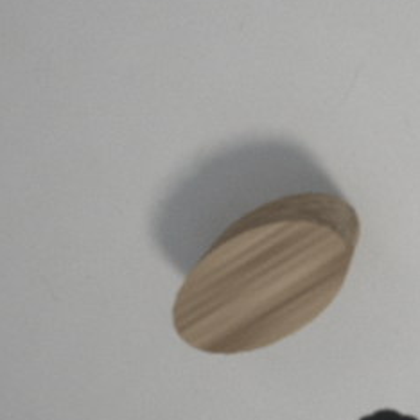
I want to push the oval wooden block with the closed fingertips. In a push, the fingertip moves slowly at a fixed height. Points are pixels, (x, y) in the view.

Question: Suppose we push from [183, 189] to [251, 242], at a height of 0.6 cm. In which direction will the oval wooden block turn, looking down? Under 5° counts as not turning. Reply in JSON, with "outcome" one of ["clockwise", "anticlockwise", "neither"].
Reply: {"outcome": "neither"}
